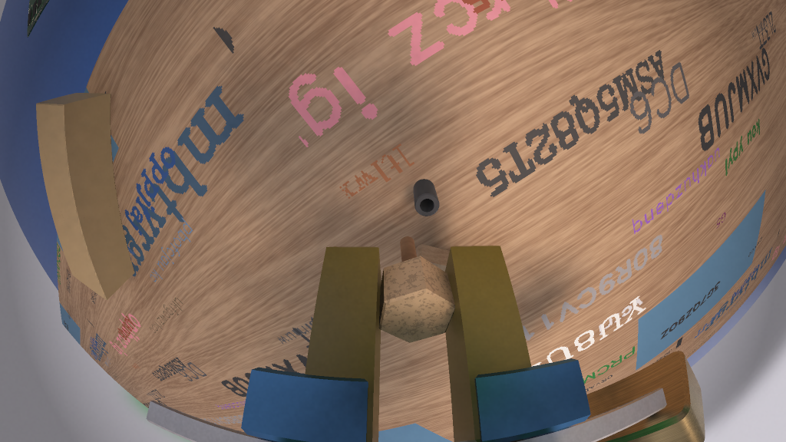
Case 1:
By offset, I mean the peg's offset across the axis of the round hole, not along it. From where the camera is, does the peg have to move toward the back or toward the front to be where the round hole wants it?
front
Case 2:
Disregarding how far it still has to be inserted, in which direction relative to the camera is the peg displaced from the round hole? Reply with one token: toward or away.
away
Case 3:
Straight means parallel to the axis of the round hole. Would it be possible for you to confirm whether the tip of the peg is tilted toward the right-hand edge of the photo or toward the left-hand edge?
It is tilted toward the left-hand edge.
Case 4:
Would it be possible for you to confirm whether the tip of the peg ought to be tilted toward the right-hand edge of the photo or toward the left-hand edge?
It ought to be tilted toward the right-hand edge.
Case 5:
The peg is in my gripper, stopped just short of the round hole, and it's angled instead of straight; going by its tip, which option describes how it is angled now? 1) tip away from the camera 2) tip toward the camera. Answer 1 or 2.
2
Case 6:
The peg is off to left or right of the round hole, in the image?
Left
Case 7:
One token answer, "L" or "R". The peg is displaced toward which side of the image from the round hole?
L
